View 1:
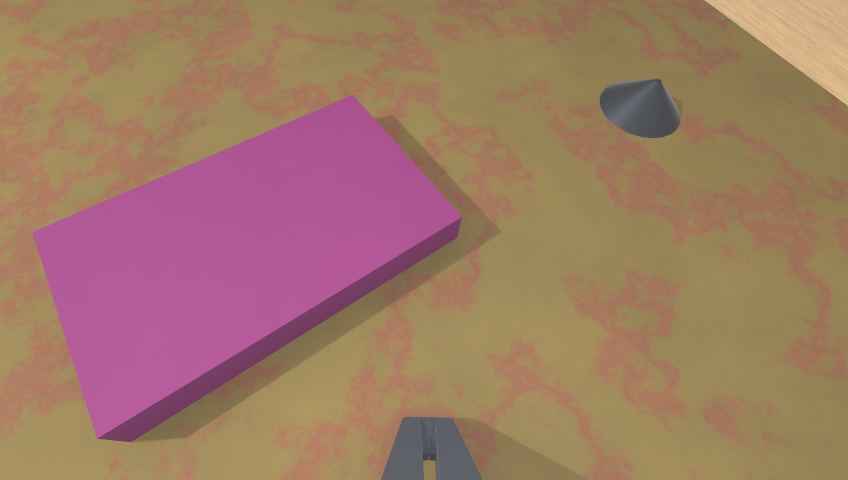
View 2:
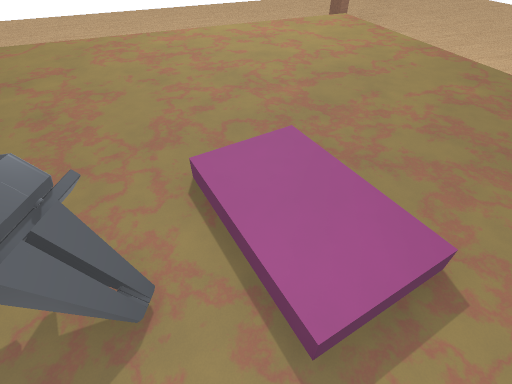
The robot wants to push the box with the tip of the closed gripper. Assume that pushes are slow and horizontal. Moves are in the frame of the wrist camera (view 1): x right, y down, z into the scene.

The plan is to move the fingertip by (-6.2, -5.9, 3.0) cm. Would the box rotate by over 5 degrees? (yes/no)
no
